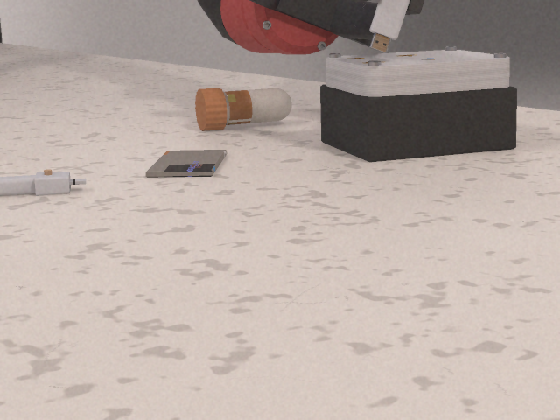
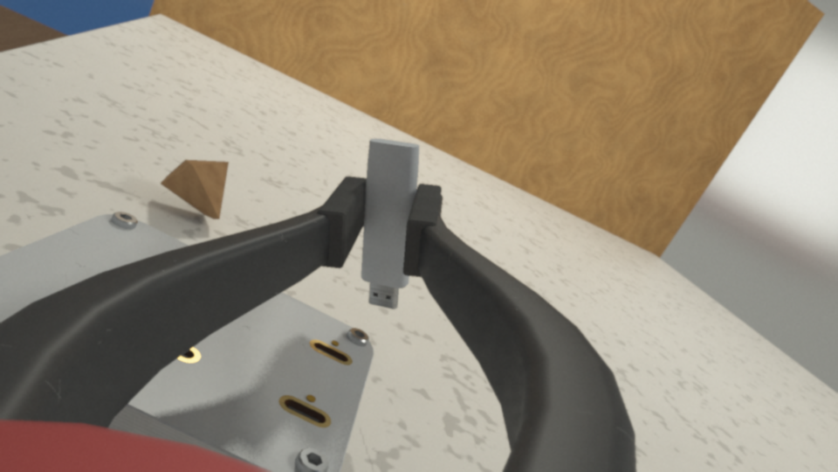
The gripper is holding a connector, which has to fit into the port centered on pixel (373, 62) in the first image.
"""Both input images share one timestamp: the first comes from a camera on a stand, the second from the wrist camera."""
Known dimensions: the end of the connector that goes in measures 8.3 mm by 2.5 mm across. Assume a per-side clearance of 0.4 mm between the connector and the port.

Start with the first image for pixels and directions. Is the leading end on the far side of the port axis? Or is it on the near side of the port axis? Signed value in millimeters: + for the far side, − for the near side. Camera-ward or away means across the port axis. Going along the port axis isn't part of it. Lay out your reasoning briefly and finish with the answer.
The first image: leading end at [377, 50], port at [373, 62]
The second image: leading end at [382, 305], port at [331, 352]
Let g be the gap along the axis, d the offset away from the first image's camera, and s the offset to the right in the first image
s ≈ 1.9 mm
In the first image it looks 5.3 mm out along the axis: 1.0 g + 0.09 d = 5.3
In the second image it looks 17.1 mm out along the axis: 0.88 g - 0.45 d + 0.17 s = 17.1
Solving: g = 7.4 mm, d = -22.9 mm
Answer: -22.9
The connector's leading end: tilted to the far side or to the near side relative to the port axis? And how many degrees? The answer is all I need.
near side, 13°
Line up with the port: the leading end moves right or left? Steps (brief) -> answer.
Leading end at [377, 50], port at [373, 62]
Gap along the axis ≈ 7.4 mm
Pushed straight in, it lands at [378, 67]
Its miss has a component of 4.2 px right
Scale that way ≈ 2.19 px/mm
Offset = 4.2 / 2.19 = 1.9 mm
Answer: left
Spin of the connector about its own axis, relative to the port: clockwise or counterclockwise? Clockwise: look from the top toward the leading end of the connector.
clockwise
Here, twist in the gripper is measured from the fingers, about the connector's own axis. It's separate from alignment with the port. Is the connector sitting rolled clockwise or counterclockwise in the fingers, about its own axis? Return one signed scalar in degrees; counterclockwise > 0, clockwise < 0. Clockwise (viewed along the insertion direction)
-13
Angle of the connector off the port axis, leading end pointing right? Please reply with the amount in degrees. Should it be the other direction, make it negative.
-19
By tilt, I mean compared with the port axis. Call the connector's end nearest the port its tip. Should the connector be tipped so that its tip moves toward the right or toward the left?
Its tip should move toward the right.
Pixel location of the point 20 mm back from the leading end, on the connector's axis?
[392, 7]
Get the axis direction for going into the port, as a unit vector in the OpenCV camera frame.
[0.03, 0.97, 0.22]
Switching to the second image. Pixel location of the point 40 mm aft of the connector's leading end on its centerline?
[393, 160]
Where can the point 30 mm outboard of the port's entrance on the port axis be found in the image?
[387, 245]
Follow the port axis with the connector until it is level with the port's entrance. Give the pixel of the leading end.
[370, 327]
